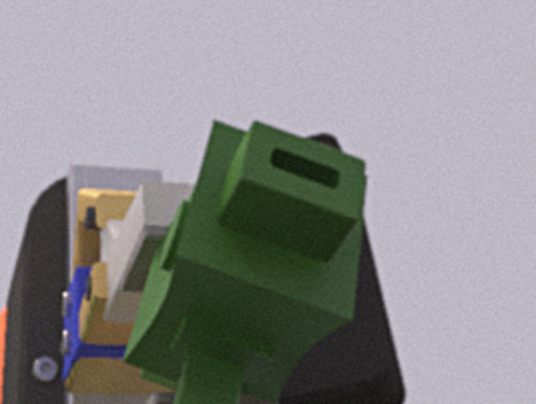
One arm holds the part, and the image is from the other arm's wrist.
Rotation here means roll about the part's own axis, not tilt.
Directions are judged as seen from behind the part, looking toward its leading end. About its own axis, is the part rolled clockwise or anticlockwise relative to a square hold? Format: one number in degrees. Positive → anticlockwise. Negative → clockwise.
18.9

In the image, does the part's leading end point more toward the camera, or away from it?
toward

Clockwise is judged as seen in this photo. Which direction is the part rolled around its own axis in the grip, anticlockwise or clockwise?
clockwise
